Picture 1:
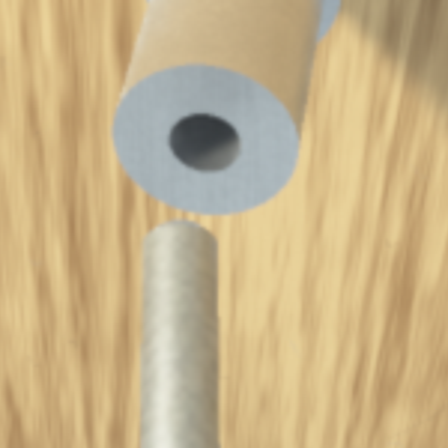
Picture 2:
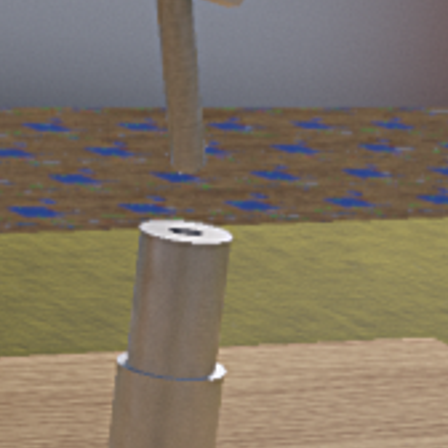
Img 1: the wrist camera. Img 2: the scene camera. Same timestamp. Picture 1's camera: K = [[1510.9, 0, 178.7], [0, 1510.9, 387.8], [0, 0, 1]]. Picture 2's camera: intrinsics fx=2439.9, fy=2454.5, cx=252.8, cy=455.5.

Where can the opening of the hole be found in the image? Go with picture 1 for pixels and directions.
[205, 143]
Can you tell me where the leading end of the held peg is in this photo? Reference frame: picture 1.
[180, 231]
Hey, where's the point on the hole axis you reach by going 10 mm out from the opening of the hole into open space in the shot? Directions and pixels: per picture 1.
[191, 203]
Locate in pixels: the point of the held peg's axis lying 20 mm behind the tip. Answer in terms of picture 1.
[180, 411]
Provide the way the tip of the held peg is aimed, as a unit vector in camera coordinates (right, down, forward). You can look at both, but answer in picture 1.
[0.00, -0.92, 0.40]
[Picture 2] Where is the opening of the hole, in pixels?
[186, 231]
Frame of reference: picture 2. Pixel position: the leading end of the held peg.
[189, 169]
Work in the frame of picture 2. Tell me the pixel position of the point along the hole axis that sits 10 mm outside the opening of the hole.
[191, 187]
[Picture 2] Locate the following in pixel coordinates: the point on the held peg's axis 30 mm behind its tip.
[178, 43]
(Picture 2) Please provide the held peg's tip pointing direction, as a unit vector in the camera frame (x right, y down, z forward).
[0.07, 0.82, 0.57]
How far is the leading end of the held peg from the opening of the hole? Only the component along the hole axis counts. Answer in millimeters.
13.9 mm
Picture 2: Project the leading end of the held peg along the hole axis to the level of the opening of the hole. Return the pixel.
[182, 231]
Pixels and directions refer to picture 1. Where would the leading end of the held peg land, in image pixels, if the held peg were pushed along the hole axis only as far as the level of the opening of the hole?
[199, 147]
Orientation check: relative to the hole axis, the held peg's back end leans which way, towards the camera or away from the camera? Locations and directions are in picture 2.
Towards
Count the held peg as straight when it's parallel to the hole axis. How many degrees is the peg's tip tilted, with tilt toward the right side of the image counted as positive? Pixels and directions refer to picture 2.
10.4°
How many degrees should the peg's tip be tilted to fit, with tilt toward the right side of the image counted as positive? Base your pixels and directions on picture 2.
-10.4°
